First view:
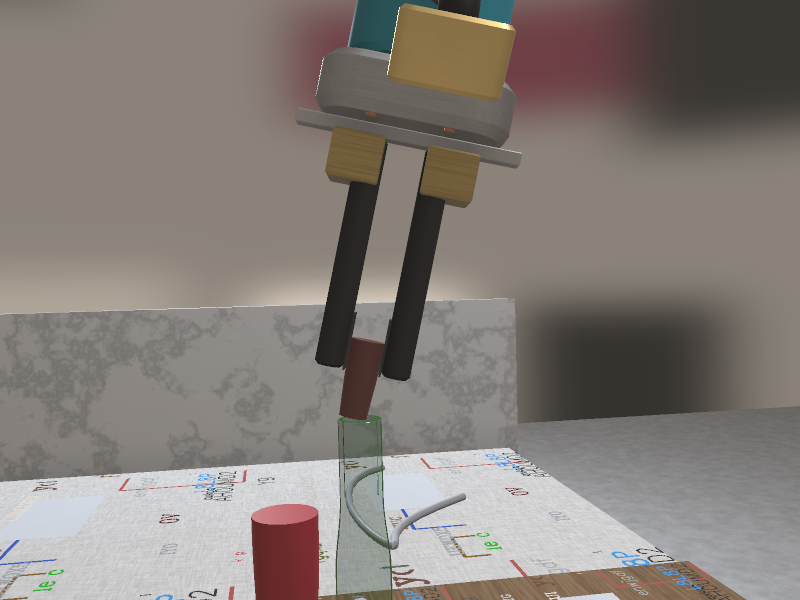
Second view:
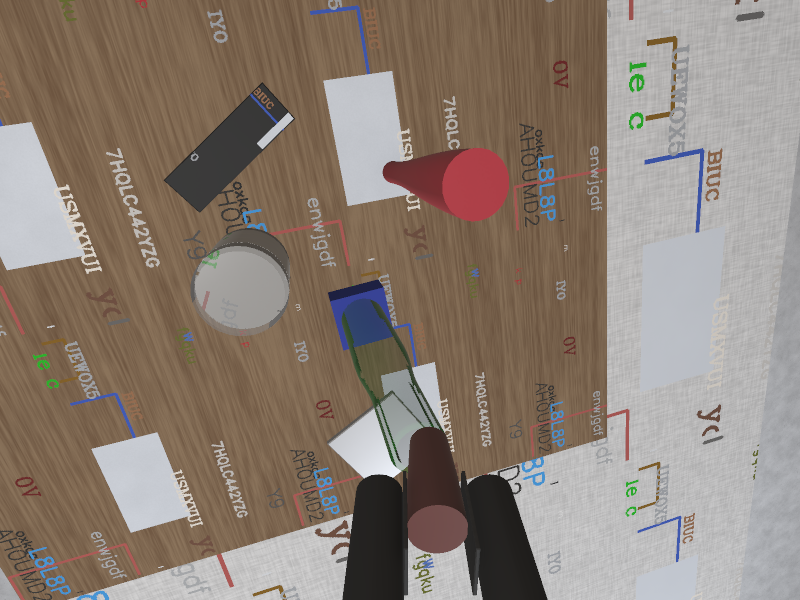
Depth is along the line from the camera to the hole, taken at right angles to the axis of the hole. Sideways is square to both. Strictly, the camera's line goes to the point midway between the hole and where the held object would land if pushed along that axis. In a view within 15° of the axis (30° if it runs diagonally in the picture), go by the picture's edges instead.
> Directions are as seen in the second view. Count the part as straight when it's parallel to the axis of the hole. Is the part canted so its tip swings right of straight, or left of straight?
Right
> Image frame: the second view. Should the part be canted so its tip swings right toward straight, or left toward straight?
Left
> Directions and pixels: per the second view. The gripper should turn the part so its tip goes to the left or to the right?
So the tip goes to the left.
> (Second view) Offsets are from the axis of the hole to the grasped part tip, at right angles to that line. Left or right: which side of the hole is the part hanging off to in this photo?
right
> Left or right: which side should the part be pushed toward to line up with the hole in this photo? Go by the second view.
left
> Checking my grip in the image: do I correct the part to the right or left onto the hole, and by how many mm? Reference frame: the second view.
Left, 4 mm
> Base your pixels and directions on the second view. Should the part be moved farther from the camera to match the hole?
Yes
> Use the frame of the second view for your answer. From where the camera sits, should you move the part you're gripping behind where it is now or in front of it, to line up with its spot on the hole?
Behind
